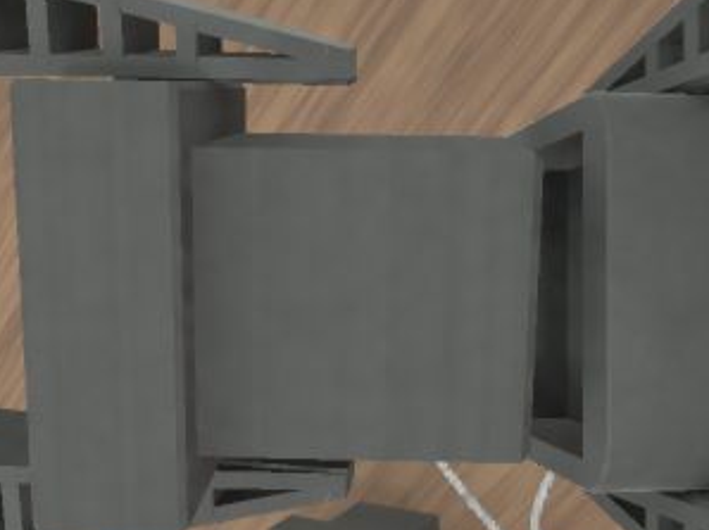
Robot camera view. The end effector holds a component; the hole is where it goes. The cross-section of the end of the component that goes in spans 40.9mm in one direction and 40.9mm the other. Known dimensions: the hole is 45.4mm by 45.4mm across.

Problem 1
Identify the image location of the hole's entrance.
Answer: (532, 294)
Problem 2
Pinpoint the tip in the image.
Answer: (519, 283)
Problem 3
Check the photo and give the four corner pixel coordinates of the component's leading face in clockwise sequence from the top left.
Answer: (510, 144), (543, 161), (529, 452), (501, 373)
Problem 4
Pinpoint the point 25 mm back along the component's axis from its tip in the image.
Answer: (350, 280)
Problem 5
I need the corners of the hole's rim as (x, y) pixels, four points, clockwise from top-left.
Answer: (494, 168), (583, 129), (583, 459), (494, 419)
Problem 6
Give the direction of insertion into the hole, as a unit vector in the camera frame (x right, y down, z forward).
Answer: [0.99, 0.00, 0.15]
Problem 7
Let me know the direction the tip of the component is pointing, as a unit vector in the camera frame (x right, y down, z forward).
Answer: [1.00, 0.02, -0.03]
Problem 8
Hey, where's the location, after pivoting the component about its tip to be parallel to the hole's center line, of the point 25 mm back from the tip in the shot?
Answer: (351, 283)
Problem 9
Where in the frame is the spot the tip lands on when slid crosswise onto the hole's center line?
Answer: (498, 294)
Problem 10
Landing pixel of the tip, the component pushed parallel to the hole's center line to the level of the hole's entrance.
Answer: (555, 283)
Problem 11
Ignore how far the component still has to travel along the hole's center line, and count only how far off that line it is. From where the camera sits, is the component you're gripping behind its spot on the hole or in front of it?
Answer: In front
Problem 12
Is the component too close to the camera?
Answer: Yes.
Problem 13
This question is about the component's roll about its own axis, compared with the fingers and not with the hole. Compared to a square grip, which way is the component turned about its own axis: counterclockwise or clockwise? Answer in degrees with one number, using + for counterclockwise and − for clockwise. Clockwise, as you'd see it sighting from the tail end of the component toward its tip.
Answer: +5
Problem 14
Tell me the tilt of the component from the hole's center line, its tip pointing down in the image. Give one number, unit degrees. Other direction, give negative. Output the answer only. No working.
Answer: +1
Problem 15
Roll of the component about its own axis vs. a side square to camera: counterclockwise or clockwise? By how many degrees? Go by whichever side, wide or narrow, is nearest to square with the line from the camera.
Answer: 11° clockwise
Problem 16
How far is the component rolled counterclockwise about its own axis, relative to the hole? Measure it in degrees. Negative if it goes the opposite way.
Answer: -11
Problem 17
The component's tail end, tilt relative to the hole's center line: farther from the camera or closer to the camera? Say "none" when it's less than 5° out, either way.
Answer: farther
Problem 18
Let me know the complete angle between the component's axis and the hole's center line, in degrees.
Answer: 10
